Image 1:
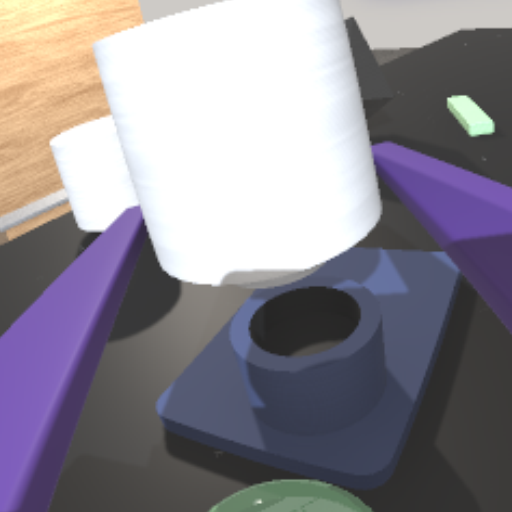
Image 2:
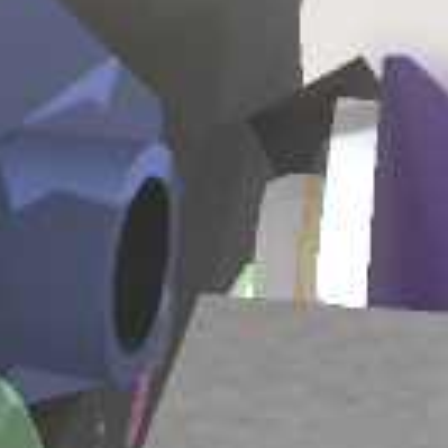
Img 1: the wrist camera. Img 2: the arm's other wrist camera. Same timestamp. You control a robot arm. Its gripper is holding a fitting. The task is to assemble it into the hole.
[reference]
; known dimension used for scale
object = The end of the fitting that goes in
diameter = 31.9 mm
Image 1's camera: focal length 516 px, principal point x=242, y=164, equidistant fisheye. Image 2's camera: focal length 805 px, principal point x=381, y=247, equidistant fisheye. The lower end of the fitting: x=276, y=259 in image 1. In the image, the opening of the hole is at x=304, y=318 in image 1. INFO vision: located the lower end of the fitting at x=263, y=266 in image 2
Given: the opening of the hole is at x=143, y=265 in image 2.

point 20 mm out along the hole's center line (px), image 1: x=292, y=259
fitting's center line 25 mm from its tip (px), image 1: x=254, y=169
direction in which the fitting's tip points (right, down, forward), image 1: [0.25, 0.94, 0.25]
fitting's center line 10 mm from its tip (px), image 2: x=322, y=271
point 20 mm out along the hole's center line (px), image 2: x=255, y=282
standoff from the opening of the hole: 21.4 mm
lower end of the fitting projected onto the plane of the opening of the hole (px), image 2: x=141, y=248
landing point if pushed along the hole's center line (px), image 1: x=290, y=323
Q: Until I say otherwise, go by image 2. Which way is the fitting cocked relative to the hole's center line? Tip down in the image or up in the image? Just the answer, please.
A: down
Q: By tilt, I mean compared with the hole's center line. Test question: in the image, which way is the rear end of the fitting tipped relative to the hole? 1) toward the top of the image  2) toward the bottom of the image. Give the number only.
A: 1
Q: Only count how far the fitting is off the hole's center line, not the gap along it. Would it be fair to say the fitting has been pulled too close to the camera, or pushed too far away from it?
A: pulled
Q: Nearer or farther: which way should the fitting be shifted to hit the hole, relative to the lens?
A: Farther
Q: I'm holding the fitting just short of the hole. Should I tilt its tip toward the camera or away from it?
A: Away from the camera.
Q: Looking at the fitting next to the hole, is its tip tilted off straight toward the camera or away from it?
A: Its tip is tilted off toward the camera.
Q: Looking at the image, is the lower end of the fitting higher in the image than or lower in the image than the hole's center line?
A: higher
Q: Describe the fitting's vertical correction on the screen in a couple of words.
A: Move it down
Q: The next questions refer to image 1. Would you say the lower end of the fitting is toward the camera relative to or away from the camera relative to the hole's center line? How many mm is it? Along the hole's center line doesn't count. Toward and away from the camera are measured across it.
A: toward, 1.0 mm
